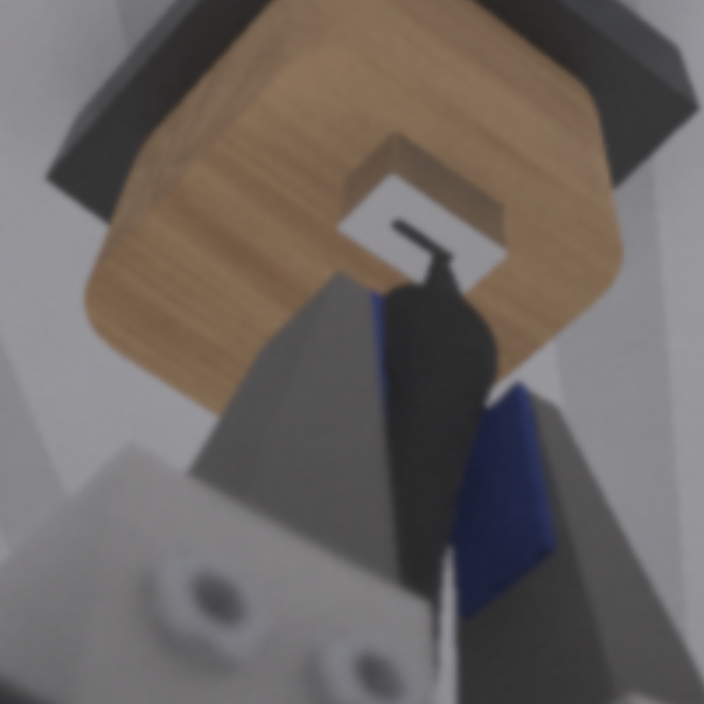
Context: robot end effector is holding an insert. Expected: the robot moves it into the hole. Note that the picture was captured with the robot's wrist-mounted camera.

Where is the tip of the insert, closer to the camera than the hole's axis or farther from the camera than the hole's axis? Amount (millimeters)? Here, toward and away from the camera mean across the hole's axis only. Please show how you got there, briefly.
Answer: Tip at [451, 284], hole at [422, 241]
Gap along the axis ≈ 11.2 mm
Pushed straight in, it lands at [451, 211]
Its miss has a component of 30.7 px closer to the camera
Scale that way ≈ 8.57 px/mm
Offset = 30.7 / 8.57 = 3.6 mm
Final answer: closer, 3.6 mm
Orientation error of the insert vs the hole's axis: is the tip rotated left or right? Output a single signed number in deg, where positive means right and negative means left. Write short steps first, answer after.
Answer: Tip at [451, 284]
20 mm back along its center line: [413, 419]
If it were straight, that would be at [452, 448]
The difference has a component of 39.0 px left
At about 14.03 px/mm, that's 39.0 / 14.03 = 2.8 mm
Its rear end leans asin(2.8 / 20) = 8° that way, so its tip points right
Final answer: 8
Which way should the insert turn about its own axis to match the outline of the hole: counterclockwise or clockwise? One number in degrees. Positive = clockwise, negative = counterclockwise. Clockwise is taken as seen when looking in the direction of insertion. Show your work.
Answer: Across its tip, its midline runs from [444, 286] to [458, 283]
Matched to the hole, that would run from [446, 289] to [456, 280]
So it's rolled about 29° clockwise
Final answer: -29
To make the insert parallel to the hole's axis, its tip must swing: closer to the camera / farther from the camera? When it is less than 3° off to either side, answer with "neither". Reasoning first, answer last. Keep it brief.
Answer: Tip at [451, 284]
20 mm back along its center line: [413, 419]
If it were straight, that would be at [452, 448]
The difference has a component of 24.3 px closer to the camera
At about 9.48 px/mm, that's 24.3 / 9.48 = 2.6 mm
Its rear end leans asin(2.6 / 20) = 7° that way, so its tip points farther from the camera
Final answer: closer
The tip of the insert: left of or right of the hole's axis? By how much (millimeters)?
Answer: right, 2.6 mm
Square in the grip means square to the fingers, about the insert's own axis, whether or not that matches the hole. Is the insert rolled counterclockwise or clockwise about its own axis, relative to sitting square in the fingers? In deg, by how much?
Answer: clockwise, 29°
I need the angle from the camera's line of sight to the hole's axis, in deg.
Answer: 36°
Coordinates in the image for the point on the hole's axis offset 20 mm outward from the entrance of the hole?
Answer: [418, 382]
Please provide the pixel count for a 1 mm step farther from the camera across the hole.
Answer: 8.4
